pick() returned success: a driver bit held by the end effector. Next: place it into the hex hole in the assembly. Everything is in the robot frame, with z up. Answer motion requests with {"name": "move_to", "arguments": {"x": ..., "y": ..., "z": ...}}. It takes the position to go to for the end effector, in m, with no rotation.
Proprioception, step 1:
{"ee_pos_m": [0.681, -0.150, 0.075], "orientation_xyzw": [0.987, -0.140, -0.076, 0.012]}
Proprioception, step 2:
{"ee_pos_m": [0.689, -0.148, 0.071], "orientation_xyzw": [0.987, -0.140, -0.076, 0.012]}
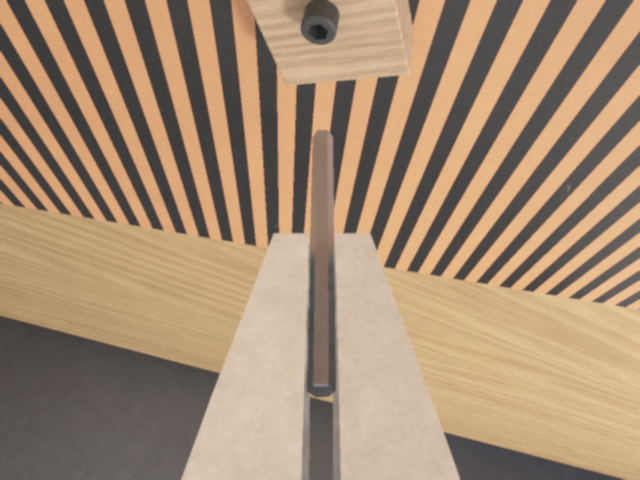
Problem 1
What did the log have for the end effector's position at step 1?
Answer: [0.681, -0.150, 0.075]
